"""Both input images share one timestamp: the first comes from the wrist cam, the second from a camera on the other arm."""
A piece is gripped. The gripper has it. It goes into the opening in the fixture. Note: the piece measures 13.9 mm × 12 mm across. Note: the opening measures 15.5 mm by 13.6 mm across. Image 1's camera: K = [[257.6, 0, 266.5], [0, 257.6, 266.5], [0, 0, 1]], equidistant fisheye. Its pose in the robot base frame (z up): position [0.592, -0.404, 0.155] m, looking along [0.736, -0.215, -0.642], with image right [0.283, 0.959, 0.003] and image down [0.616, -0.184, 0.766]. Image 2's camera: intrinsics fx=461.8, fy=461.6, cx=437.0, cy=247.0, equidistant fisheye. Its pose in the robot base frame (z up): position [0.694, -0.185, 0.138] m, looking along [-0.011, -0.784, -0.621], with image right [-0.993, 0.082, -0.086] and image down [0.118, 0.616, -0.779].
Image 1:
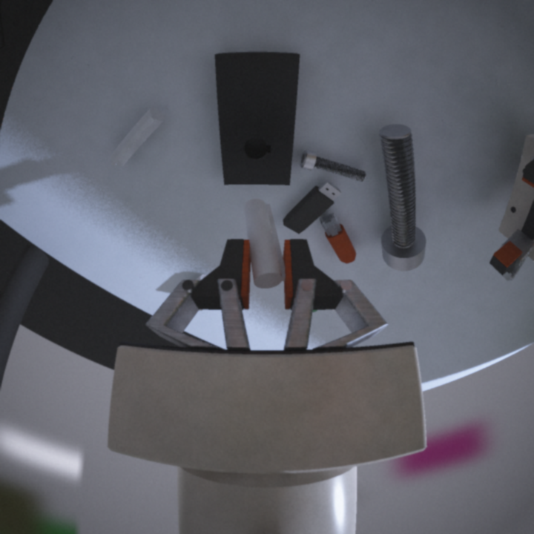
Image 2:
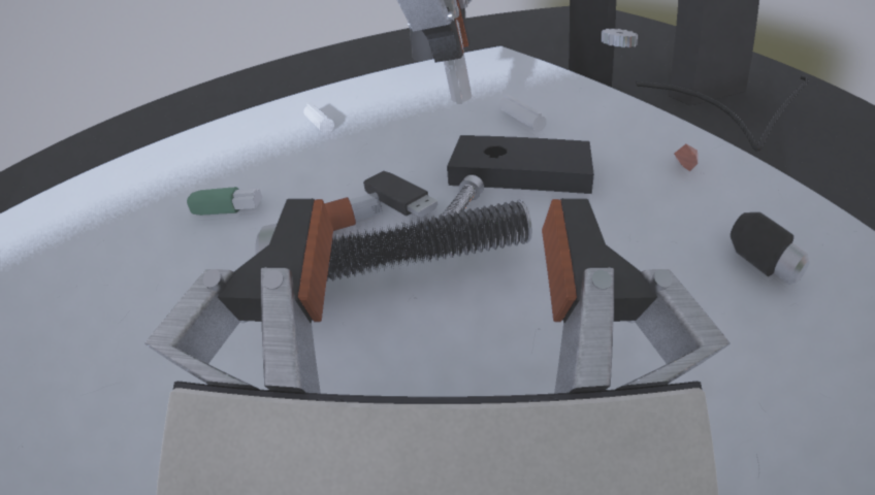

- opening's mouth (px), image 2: (495, 150)
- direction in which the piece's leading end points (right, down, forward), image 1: [-0.15, -0.81, 0.57]
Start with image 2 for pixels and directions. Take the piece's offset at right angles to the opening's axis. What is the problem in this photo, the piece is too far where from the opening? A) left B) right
A
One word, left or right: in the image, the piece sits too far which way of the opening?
left
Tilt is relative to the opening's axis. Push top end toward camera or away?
away
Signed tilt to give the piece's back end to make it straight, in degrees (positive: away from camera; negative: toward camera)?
+8°
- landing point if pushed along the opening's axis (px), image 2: (465, 149)
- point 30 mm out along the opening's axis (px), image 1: (253, 173)
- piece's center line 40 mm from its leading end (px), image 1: (266, 269)
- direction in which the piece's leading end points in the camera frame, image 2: [0.19, 0.68, 0.71]
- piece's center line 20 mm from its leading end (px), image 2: (455, 65)
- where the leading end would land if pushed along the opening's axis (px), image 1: (256, 175)
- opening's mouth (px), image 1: (255, 149)
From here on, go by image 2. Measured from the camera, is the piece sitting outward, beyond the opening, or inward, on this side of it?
Outward
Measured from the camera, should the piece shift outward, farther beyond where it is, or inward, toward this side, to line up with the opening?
Inward
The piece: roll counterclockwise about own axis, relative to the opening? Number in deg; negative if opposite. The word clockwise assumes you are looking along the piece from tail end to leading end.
1
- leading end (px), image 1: (254, 207)
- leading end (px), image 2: (461, 97)
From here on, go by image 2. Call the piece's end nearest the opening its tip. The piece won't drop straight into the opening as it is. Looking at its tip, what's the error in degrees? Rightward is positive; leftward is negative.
+6°
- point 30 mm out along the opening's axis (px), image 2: (494, 103)
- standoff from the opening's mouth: 33.8 mm
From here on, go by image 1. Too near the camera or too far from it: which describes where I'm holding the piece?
Too far from it.
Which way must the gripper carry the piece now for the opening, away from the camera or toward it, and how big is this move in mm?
Toward the camera, 18.2 mm.
